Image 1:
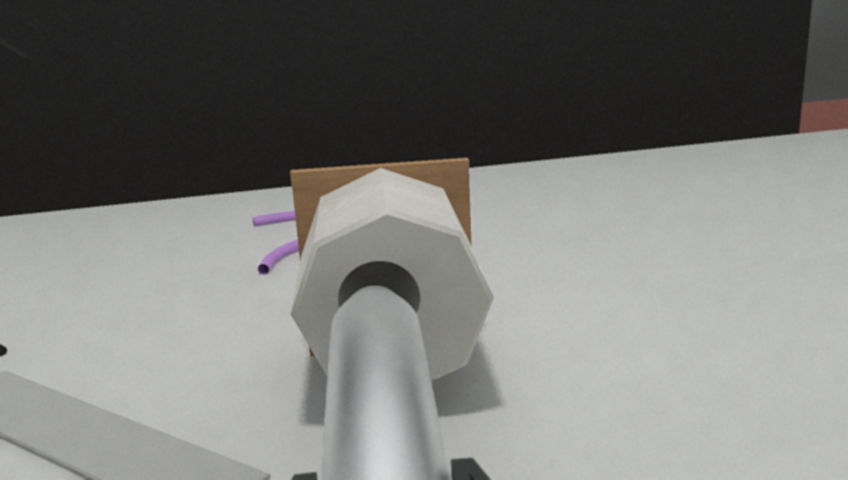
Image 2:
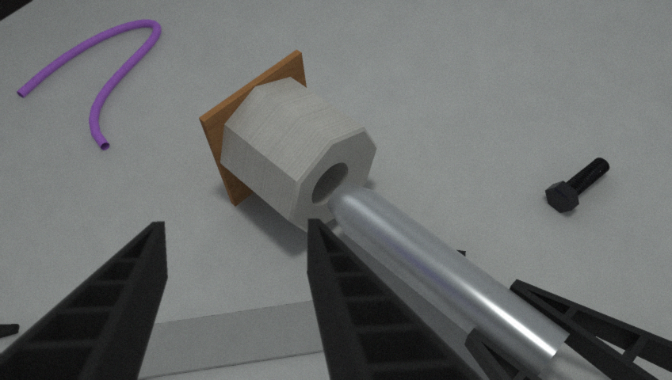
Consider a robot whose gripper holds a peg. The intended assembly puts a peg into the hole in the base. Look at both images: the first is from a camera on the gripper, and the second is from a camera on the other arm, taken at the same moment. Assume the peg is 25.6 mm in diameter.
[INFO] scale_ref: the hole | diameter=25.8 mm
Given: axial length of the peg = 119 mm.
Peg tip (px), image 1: [374, 311]
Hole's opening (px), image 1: [379, 299]
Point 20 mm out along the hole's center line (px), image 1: [381, 326]
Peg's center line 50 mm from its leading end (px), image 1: [379, 393]
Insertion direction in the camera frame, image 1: [-0.09, -0.31, 0.95]
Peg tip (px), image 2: [339, 196]
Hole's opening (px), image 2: [330, 184]
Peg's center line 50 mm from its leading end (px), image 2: [417, 256]
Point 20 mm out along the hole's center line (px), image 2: [359, 206]
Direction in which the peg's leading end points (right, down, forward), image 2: [-0.71, -0.55, 0.44]
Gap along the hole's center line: 8 mm
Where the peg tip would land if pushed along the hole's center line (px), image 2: [327, 187]
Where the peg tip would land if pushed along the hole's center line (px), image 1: [373, 301]
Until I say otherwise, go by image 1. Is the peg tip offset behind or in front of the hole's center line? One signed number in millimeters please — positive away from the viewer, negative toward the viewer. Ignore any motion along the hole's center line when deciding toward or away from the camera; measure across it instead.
0
